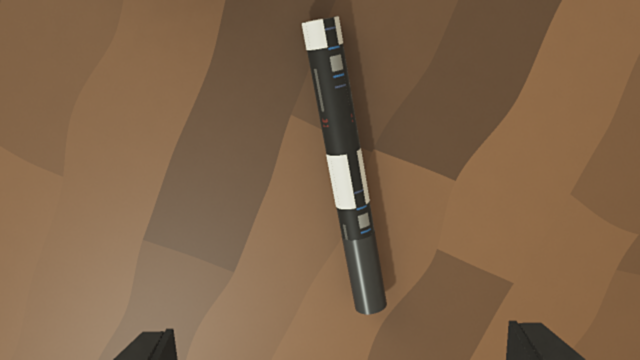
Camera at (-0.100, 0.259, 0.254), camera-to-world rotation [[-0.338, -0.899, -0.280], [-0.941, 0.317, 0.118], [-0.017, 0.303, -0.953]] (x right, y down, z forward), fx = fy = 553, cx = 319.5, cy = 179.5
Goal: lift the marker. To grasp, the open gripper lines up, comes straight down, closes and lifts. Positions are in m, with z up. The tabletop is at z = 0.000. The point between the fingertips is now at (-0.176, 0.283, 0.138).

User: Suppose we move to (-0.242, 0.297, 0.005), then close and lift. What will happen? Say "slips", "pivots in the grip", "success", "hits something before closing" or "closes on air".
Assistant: success

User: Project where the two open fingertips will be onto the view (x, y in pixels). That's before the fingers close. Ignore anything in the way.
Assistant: (273, 308) and (430, 304)

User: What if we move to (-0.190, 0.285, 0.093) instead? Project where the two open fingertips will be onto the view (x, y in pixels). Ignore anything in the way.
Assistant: (225, 306) and (468, 300)

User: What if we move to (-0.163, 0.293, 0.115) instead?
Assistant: (146, 276) and (433, 268)
